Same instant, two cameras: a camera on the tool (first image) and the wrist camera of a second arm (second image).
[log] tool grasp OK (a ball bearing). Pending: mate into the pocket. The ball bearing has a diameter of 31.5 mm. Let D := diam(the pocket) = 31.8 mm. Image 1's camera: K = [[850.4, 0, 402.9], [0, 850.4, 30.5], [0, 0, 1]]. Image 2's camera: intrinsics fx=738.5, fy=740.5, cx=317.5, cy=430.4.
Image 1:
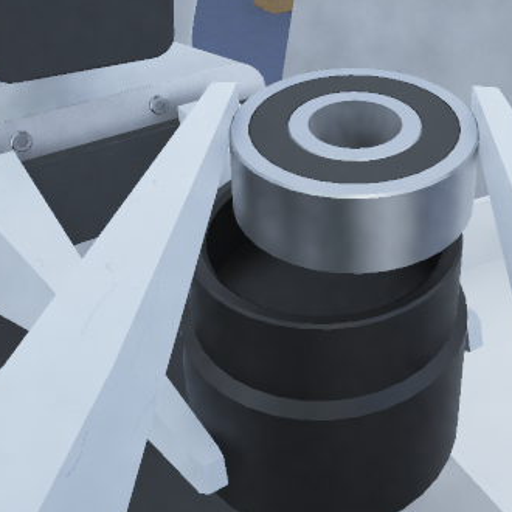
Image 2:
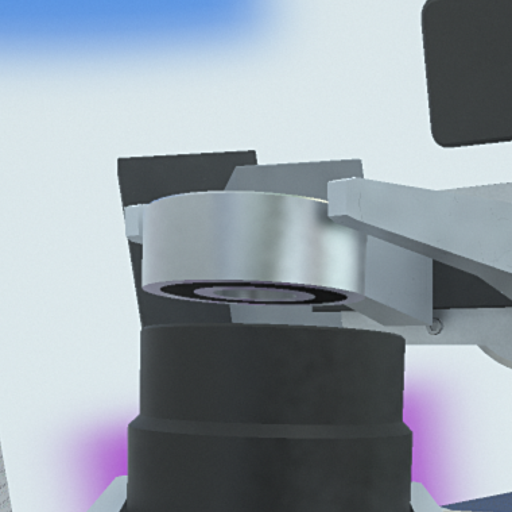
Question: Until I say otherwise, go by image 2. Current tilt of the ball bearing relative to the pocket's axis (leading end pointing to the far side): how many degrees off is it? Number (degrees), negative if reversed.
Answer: 0
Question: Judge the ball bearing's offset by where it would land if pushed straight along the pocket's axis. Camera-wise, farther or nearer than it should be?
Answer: Farther
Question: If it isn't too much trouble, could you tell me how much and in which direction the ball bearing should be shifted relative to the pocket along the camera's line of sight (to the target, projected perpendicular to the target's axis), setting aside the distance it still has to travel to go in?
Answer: 2.2 mm toward the camera
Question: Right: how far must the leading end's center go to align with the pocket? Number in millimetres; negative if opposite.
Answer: 2.9
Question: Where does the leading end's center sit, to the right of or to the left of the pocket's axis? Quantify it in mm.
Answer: Left, 2.9 mm
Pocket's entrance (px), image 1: (326, 227)
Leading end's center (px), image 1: (354, 193)
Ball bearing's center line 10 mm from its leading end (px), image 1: (355, 127)
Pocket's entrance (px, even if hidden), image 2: (274, 333)
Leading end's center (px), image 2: (254, 294)
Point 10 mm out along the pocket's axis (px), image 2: (276, 261)
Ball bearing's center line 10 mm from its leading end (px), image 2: (256, 223)
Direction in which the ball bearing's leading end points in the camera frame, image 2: [-0.03, 1.00, 0.07]
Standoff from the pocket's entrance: 5.6 mm
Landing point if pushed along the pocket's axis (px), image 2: (253, 333)
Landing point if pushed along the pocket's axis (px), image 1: (353, 227)
